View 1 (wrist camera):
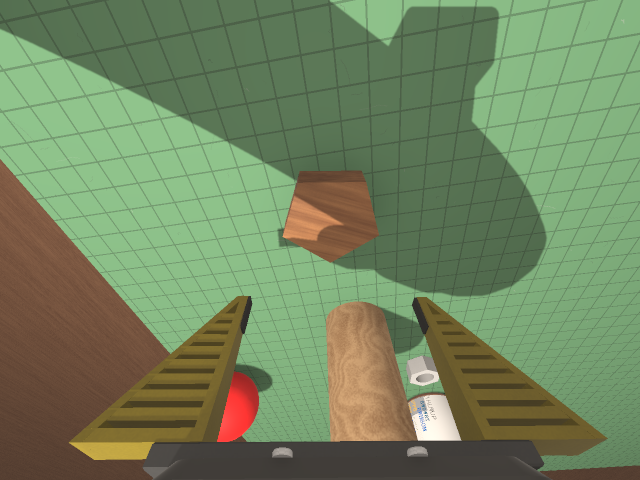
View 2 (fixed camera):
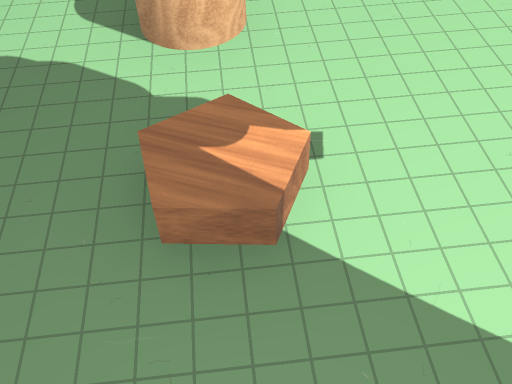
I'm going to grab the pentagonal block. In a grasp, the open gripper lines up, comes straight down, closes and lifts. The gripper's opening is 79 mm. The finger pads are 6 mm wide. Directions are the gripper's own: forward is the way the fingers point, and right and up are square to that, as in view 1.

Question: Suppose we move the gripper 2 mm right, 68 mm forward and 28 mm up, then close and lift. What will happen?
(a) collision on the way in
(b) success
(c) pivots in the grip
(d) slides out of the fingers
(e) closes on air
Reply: b
